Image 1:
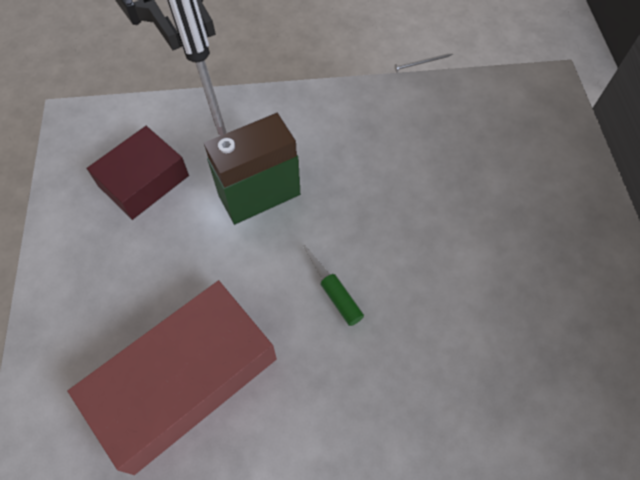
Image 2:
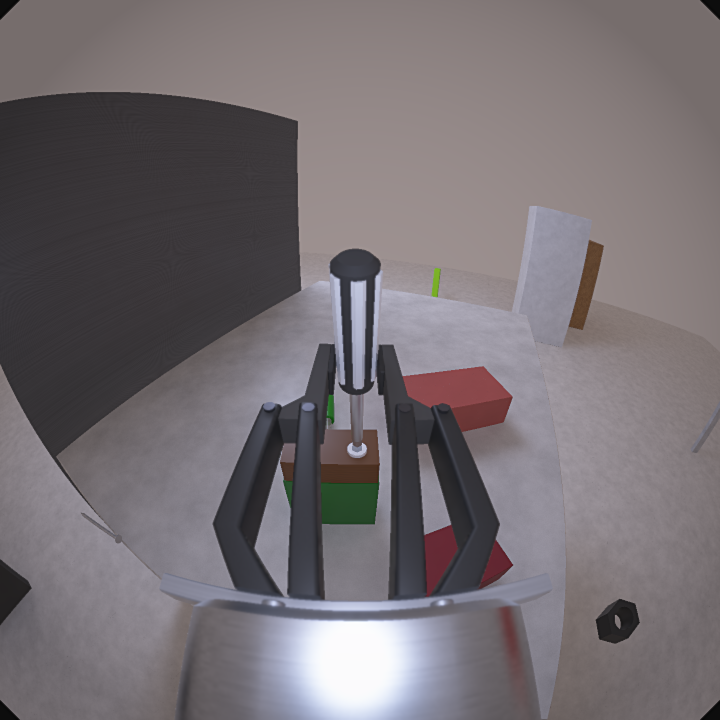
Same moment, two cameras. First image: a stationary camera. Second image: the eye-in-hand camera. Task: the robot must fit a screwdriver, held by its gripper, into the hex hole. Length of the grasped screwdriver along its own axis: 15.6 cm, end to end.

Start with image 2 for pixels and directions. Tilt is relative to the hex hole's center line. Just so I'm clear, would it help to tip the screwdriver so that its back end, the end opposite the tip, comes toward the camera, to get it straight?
No
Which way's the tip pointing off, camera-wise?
Away from the camera.
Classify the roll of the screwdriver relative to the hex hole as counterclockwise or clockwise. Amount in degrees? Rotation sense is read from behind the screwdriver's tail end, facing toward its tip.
Hard to tell from this view: somewhere between 17° clockwise and 15° counterclockwise. I'd look again from closer, or from another side.
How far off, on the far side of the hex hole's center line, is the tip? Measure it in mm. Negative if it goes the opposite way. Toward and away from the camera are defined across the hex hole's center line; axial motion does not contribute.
-5
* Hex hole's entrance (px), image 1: [226, 144]
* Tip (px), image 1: [222, 133]
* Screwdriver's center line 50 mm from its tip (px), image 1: [207, 85]
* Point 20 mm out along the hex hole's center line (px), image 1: [222, 131]
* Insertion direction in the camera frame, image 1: [0.00, 0.46, 0.89]
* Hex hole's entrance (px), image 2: [357, 448]
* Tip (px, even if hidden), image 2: [357, 443]
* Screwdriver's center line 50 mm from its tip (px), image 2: [356, 408]
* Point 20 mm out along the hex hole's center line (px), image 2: [357, 430]
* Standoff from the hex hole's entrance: 11 mm
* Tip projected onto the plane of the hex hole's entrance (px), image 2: [357, 452]
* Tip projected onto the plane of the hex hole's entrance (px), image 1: [224, 140]
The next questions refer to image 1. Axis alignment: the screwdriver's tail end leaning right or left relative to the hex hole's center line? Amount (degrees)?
Left, 3°
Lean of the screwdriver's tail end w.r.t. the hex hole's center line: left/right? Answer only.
Left
